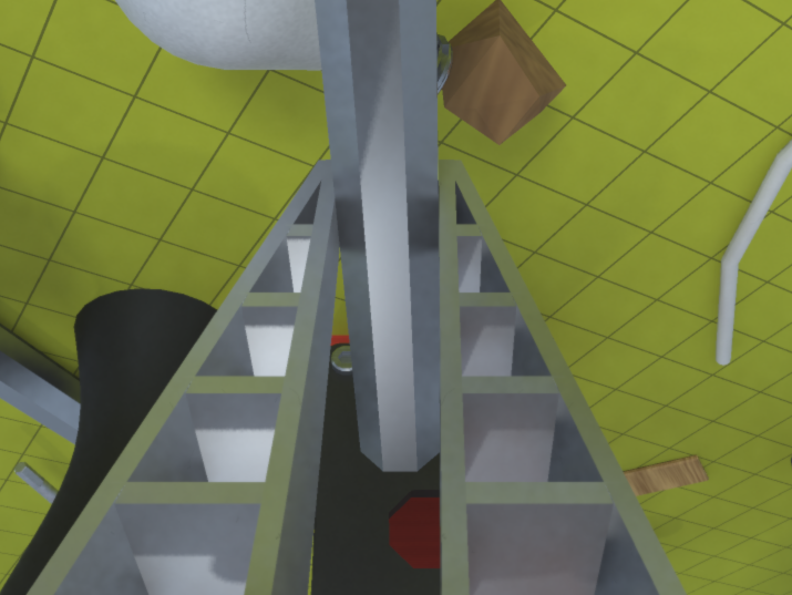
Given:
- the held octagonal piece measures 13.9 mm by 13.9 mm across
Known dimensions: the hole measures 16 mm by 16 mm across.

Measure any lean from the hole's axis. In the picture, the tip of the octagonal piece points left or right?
right
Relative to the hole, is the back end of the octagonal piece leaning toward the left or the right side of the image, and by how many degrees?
Toward the left side, 5 degrees
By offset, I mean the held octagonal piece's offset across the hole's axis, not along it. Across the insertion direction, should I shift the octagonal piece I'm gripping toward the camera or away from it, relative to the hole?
I should shift it toward the camera.
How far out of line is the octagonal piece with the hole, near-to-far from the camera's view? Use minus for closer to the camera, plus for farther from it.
+1.5 mm
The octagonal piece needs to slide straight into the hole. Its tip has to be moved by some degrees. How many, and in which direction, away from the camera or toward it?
8 degrees, away from the camera.
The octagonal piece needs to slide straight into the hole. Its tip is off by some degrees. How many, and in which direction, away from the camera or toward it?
8 degrees, toward the camera.
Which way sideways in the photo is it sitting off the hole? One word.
left
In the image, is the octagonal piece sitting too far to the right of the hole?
No
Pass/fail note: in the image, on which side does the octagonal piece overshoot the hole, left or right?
Left
